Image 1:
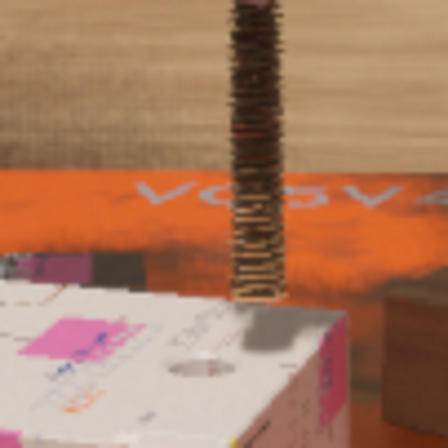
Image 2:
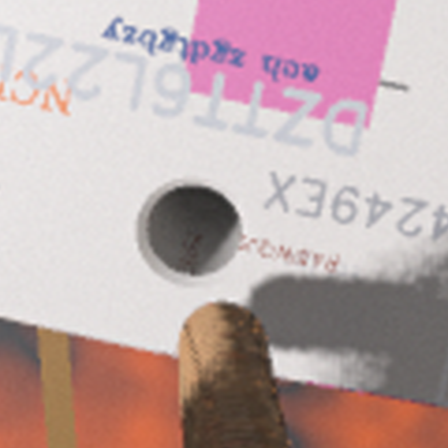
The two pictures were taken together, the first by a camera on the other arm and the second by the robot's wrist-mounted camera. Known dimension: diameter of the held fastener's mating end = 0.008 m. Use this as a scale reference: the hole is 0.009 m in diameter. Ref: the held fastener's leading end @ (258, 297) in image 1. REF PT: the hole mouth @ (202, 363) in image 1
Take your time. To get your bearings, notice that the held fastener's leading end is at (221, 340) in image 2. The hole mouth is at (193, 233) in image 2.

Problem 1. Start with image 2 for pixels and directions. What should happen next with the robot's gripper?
Tilt the held fastener's tail end 6° to the left and 2° further from the camera, pivoting on its tip. Move the held fastener 4.7 mm to the left and 6.5 mm nearer to the camera. Then slide it straight in.
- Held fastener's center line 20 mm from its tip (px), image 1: (257, 150)
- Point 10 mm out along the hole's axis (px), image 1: (201, 293)
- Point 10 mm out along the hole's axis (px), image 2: (184, 266)
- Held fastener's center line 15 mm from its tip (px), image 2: (230, 403)
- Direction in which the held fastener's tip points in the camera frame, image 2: [-0.12, -0.05, 0.99]
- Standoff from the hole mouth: 8.6 mm
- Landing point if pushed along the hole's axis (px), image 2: (227, 308)
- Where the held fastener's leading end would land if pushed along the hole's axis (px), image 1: (259, 357)
